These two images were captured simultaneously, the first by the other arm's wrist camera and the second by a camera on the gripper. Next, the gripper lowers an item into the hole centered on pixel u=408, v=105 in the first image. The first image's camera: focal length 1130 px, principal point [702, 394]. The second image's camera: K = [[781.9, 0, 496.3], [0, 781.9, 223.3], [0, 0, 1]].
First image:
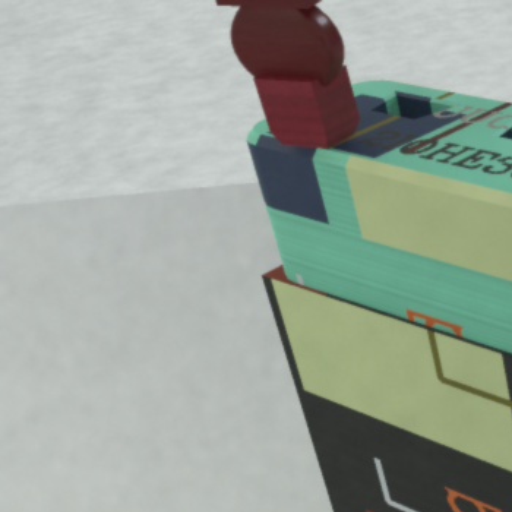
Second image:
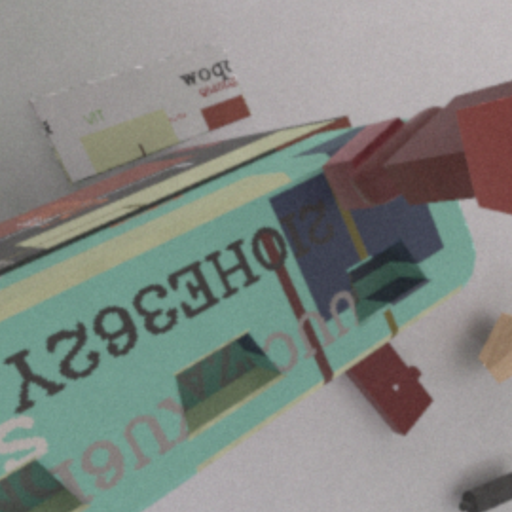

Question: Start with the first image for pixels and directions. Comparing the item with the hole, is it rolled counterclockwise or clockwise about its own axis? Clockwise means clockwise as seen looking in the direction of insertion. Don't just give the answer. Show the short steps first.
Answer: Across its tip, its midline runs from [287, 137] to [344, 141]
Matched to the hole, that would run from [293, 133] to [338, 145]
So it's rolled about 15° counterclockwise
So: counterclockwise
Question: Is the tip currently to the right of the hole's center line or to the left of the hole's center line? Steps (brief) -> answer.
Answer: Tip at [315, 139], hole at [408, 105]
Gap along the axis ≈ 0.4 mm
Pushed straight in, it lands at [315, 141]
Its miss has a component of 98.8 px left
Scale that way ≈ 4.96 px/mm
Offset = 98.8 / 4.96 = 19.9 mm
So: left
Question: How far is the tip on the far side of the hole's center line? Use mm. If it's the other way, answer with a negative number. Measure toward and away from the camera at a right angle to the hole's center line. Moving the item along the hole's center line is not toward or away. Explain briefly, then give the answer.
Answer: The first image: tip at [315, 139], hole at [408, 105]
The second image: tip at [351, 165], hole at [386, 278]
Let g be the gap along the axis, d the offset away from the first image's camera, and s the offset to the right in the first image
s ≈ -19.9 mm
In the first image it looks -3.9 mm out along the axis: 0.95 g + 0.3 d + 0.01 s = -3.9
In the second image it looks -9.0 mm out along the axis: 0.56 g + 0.82 d - 0.09 s = -9.0
Solving: g = 0.3 mm, d = -13.4 mm
So: -13.4
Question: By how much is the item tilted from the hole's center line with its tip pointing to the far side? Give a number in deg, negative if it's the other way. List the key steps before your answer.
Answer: Tip at [315, 139]
20 mm back along its center line: [286, 41]
If it were straight, that would be at [289, 39]
The difference has a component of 1.2 px to the near side
At about 1.36 px/mm, that's 1.2 / 1.36 = 0.9 mm
Its rear end leans asin(0.9 / 20) = 3° that way, so its tip points to the far side
So: 3
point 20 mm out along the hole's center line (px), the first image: [389, 10]
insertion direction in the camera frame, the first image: [0.06, 0.83, 0.55]
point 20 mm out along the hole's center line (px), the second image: [448, 283]
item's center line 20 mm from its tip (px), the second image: [408, 154]
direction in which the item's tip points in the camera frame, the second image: [-0.64, 0.04, 0.77]
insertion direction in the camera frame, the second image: [-0.67, 0.00, 0.74]
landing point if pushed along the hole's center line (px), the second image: [350, 165]
